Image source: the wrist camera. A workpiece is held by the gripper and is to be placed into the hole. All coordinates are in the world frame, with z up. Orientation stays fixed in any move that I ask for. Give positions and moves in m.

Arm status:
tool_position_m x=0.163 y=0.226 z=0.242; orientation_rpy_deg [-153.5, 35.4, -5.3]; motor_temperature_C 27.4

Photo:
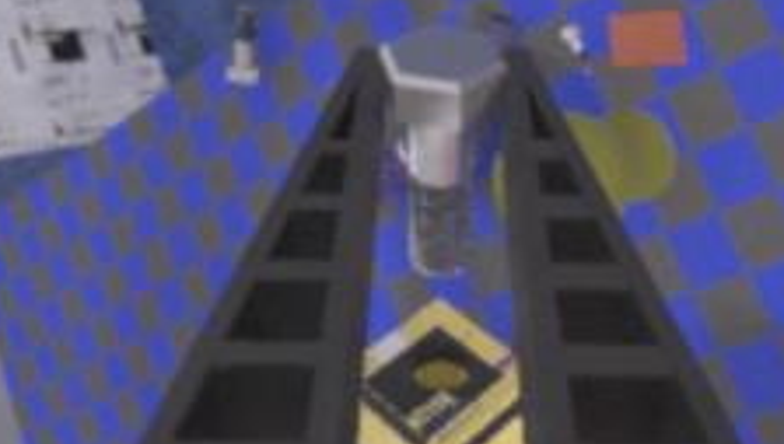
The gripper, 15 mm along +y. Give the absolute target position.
x=0.163 y=0.241 z=0.242
